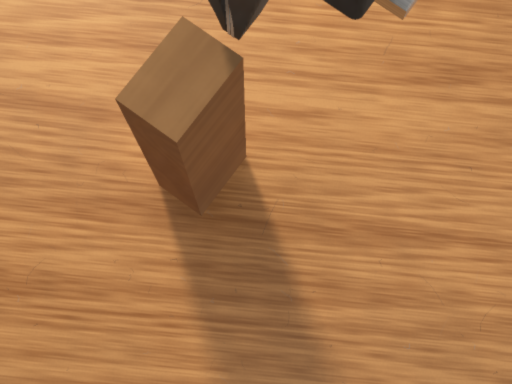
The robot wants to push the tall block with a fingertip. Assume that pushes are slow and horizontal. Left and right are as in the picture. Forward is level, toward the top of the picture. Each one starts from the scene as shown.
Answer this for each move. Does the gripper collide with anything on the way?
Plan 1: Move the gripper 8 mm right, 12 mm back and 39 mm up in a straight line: No.
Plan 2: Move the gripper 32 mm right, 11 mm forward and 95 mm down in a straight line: No.
